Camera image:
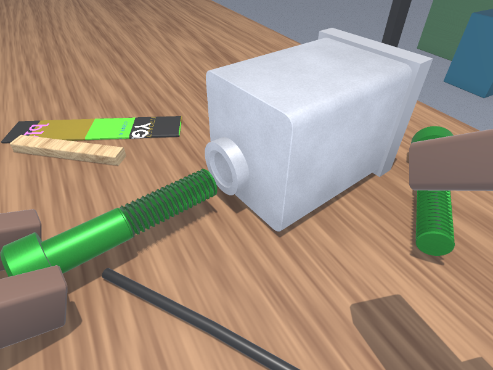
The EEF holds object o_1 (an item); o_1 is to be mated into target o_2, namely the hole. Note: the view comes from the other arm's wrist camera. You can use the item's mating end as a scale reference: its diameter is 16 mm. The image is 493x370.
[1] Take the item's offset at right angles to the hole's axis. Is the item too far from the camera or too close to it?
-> Too far from the camera, by 4 mm.
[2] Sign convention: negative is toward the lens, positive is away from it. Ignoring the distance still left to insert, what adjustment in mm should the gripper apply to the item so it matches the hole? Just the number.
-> -4
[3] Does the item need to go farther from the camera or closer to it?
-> Closer to the camera, by 4 mm.
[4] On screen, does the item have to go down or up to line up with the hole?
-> Up
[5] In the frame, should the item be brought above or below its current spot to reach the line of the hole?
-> Above
